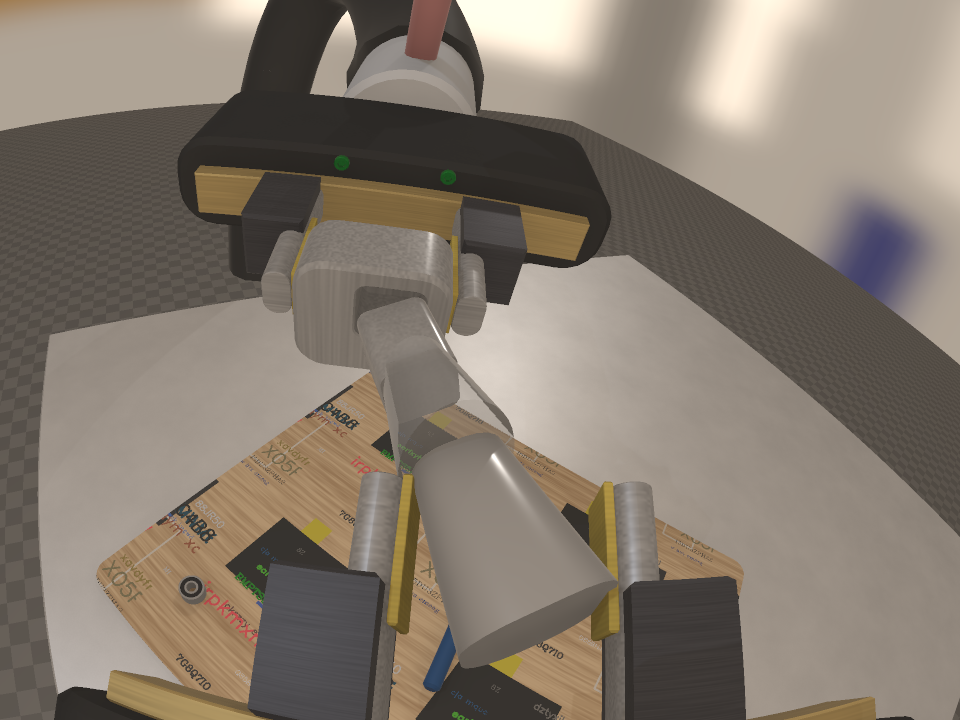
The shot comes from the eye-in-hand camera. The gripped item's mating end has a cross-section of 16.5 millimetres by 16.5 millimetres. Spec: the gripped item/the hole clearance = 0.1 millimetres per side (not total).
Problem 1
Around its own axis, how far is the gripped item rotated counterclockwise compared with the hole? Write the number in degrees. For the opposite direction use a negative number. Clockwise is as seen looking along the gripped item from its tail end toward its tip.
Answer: 13
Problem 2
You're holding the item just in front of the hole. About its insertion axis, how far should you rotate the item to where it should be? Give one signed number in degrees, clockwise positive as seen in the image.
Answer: +13°
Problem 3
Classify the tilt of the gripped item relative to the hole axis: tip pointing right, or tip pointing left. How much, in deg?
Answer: left, 21°
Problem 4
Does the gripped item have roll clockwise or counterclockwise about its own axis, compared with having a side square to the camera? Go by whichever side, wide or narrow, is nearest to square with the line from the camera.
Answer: clockwise
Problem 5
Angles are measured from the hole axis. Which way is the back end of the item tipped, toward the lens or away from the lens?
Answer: Toward the lens
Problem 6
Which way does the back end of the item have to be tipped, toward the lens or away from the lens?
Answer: Away from the lens
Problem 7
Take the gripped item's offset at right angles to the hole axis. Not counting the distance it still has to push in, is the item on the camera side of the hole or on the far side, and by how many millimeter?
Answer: On the camera side, 1.2 mm.
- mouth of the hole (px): [388, 316]
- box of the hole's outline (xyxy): [353, 285, 427, 343]
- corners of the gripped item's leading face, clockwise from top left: [355, 314], [422, 294], [428, 342], [367, 361]
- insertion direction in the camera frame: [-0.04, -0.74, 0.68]
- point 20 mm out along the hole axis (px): [381, 379]
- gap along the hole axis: 5.5 mm
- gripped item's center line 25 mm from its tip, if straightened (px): [385, 416]
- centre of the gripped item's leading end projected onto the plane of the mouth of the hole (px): [395, 313]
